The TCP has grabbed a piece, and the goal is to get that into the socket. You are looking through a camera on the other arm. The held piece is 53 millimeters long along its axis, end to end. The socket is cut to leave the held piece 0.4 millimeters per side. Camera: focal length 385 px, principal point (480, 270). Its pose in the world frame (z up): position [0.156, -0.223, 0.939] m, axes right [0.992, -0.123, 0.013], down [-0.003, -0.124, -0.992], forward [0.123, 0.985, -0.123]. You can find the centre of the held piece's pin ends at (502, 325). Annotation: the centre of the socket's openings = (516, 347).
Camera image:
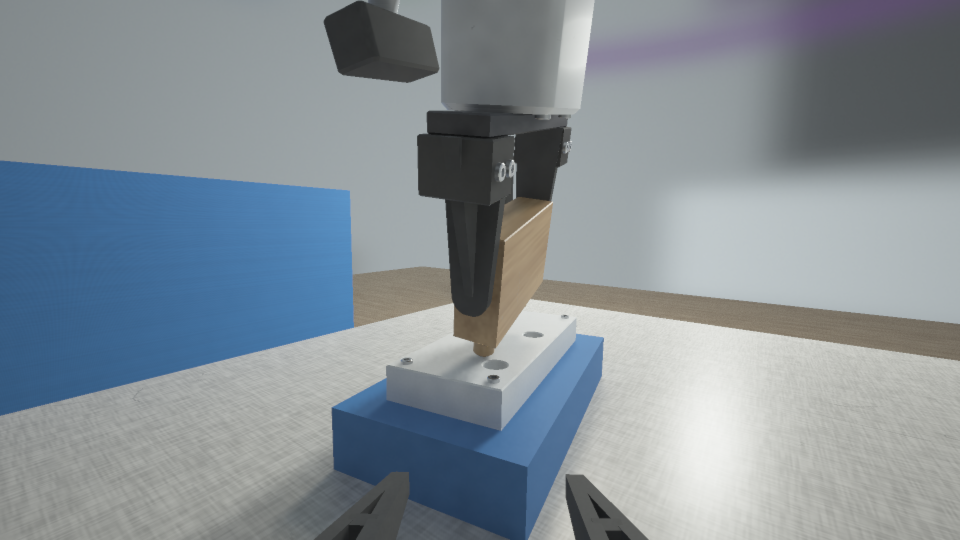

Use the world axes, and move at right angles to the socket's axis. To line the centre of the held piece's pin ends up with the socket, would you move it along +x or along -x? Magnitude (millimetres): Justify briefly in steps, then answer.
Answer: Move right ≈ 6.4 mm, along [0.98, -0.20, 0.00]
Move farther from the camera ≈ -10.0 mm, along [0.20, 0.98, 0.00]
x: 6.4 × 0.98 + -10.0 × 0.2 = 4.3 mm
Final answer: 4.3 mm +x
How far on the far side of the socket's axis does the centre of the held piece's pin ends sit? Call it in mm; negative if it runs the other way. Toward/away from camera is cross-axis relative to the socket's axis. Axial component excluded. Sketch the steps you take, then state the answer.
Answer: Leading end at (502, 325), socket at (516, 347)
Gap along the axis ≈ 6.9 mm
Pushed straight in, it lands at (502, 340)
Its miss has a component of 7.0 px farther from the camera
Scale that way ≈ 0.7 px/mm
Offset = 7.0 / 0.7 = 10.0 mm
Final answer: 10.0
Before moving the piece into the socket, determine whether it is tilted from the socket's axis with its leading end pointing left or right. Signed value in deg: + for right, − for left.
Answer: -4
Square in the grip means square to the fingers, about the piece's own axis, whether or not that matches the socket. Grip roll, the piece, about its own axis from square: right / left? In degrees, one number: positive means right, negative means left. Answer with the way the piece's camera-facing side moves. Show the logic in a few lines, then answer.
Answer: Across its leading end, its midline runs from (494, 323) to (511, 328)
Square in the fingers, that would run from (494, 323) to (511, 328)
So it's rolled about 0°
Final answer: 0
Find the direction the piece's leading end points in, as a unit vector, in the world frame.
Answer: [-0.01, 0.28, -0.96]
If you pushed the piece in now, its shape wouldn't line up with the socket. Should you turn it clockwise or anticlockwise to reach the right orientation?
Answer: Turn it clockwise.
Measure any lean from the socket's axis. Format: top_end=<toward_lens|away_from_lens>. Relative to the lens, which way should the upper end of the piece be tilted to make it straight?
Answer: top_end=away_from_lens
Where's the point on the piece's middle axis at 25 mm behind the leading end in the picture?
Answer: (507, 276)
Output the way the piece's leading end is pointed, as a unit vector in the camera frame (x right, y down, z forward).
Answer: [-0.06, 0.92, 0.39]
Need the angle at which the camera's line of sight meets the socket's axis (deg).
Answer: 72
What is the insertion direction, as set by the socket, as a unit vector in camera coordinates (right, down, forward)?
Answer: [-0.01, 0.99, 0.12]
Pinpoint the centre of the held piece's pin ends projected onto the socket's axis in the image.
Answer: (516, 332)
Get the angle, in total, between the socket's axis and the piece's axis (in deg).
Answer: 16
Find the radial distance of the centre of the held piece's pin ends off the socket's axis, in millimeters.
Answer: 11.9
